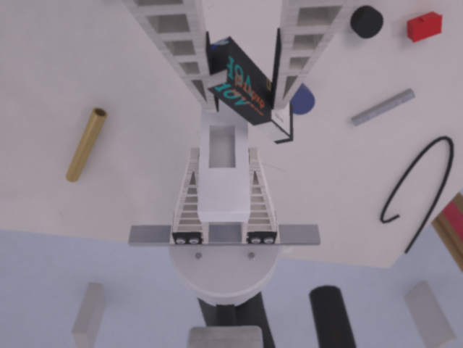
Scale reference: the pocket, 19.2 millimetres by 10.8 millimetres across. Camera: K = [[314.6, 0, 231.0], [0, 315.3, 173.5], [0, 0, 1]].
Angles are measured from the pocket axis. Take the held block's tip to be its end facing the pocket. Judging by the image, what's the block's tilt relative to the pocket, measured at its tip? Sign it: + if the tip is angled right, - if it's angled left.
33.3°

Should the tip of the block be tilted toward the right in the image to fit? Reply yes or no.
no

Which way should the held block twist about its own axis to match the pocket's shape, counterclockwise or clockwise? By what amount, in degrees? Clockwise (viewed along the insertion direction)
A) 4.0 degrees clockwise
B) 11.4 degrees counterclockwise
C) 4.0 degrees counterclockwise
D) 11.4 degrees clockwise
C

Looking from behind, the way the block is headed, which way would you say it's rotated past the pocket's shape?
Clockwise.

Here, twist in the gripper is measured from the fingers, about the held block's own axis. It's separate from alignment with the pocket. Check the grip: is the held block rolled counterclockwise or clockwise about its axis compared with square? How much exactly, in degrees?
clockwise, 3.5 degrees

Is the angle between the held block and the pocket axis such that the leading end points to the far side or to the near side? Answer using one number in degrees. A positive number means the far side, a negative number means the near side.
8.9

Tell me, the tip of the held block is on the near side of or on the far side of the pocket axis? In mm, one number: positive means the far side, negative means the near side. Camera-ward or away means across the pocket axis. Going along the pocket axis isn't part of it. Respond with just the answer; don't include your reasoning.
11.1

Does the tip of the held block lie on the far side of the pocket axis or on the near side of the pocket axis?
far side
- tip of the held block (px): [285, 125]
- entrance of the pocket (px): [222, 146]
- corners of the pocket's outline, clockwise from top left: [209, 125], [235, 125], [235, 167], [208, 168]
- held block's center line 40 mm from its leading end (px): [229, 73]
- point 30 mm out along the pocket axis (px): [221, 105]
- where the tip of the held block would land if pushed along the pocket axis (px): [282, 131]
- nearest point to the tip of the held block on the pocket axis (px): [222, 139]
